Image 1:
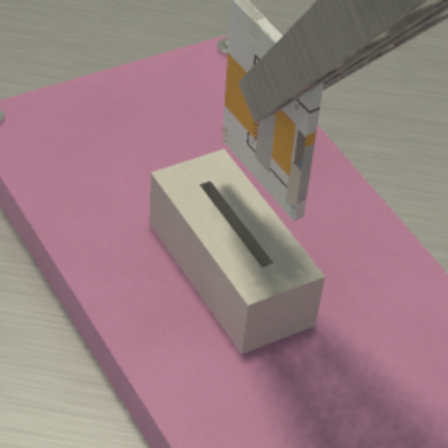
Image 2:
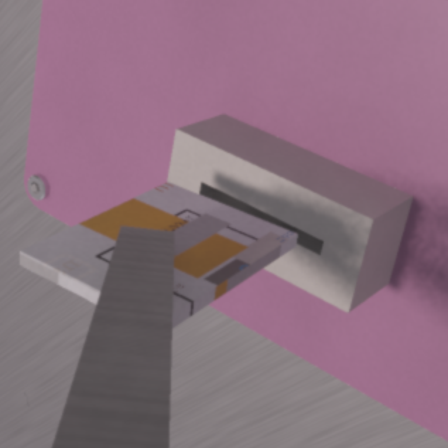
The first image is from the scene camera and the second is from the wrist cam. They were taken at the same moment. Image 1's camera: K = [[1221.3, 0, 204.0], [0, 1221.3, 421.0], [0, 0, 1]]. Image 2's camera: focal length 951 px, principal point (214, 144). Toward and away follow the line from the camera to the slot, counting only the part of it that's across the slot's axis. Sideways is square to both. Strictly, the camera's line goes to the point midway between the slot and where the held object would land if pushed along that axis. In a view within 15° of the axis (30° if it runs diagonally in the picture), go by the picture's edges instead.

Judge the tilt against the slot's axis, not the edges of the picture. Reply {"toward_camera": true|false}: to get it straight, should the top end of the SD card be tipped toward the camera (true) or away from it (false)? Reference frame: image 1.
{"toward_camera": false}
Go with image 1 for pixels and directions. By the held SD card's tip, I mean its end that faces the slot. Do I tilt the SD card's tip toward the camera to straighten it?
Yes.
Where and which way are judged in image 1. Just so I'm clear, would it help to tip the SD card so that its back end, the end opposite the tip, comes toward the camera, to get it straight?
No
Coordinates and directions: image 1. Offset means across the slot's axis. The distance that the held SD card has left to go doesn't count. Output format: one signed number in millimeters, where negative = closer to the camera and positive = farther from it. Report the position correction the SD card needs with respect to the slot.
-1.8
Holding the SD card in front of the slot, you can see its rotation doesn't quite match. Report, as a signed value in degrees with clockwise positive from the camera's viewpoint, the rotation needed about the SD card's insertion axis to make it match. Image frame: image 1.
+4 degrees
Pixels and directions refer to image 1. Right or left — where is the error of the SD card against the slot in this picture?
Right
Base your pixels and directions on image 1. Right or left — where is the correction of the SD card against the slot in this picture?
Left
